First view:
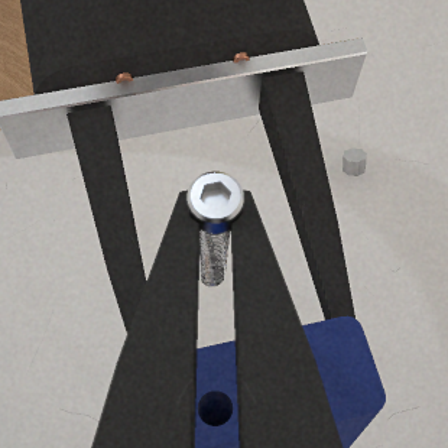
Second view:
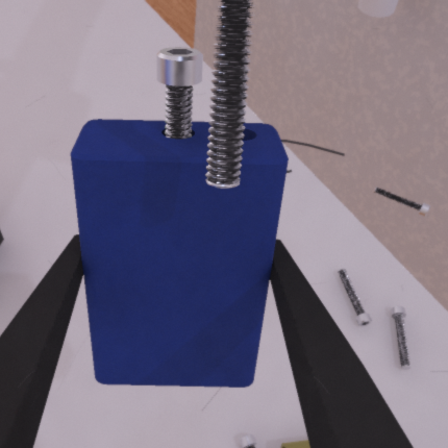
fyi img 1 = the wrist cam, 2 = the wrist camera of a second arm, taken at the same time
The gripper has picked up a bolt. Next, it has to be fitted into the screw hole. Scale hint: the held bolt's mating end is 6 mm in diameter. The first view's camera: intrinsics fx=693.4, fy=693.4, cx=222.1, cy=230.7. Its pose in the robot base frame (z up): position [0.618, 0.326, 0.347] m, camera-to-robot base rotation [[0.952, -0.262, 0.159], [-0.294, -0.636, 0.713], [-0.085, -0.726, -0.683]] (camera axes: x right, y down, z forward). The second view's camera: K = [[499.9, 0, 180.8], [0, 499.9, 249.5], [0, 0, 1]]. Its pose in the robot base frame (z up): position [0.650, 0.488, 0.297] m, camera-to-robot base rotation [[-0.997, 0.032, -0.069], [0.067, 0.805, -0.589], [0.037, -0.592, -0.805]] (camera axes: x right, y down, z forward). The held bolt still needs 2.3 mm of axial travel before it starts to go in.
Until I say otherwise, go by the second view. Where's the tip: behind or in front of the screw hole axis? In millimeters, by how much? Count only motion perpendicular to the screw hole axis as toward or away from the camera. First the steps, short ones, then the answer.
The second view: tip at (222, 183), screw hole at (240, 134)
The first view: tip at (212, 274), screw hole at (215, 408)
Let g be the gap along the axis, d the offset away from the second view's camera, and s the offset to the right in the second view
s ≈ -2.5 mm
In the second view it looks -8.2 mm out along the axis: 0.93 g + 0.36 d = -8.2
In the first view it looks 28.6 mm out along the axis: 0.24 g - 0.97 d - 0.09 s = 28.6
Solving: g = 2.3 mm, d = -28.7 mm
=> 28.7 mm in front

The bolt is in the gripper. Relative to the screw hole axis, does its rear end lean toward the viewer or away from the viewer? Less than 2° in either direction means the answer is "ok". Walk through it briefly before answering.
If it were straight, the bolt would be seen about 63° from end-on
It's seen about 71° from end-on
Its rear end leans 71 - 63 = 8° away from the viewer, so its tip points toward the viewer
=> Away

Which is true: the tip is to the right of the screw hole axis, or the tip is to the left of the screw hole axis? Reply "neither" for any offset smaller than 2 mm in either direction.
Left
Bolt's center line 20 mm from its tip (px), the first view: (213, 244)
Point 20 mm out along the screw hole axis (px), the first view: (214, 380)
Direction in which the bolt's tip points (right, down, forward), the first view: [-0.03, 0.36, 0.93]
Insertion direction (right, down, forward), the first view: [-0.01, 0.47, 0.88]
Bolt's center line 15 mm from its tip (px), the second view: (229, 91)
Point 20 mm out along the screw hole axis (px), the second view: (249, 36)
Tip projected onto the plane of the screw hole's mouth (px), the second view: (221, 195)
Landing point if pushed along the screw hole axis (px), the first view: (212, 279)
